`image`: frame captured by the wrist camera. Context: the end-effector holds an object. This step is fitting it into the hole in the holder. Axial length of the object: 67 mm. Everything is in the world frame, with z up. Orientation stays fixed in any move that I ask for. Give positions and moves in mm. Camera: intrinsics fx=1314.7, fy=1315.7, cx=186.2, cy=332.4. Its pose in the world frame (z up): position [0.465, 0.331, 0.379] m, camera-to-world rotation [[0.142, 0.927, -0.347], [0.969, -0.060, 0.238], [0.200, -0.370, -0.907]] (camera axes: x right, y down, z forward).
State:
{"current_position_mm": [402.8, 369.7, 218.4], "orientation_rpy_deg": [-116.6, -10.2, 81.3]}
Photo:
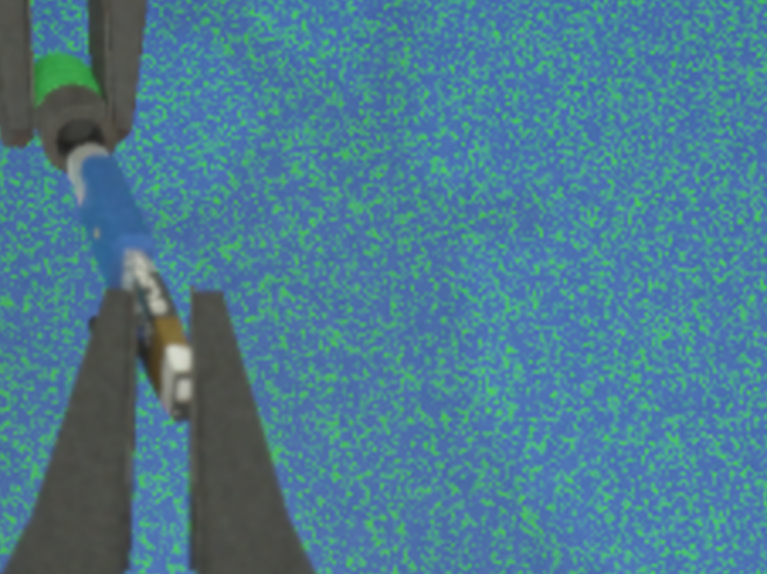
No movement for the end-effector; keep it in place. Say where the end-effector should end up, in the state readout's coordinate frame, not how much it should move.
[402.8, 369.7, 218.4]
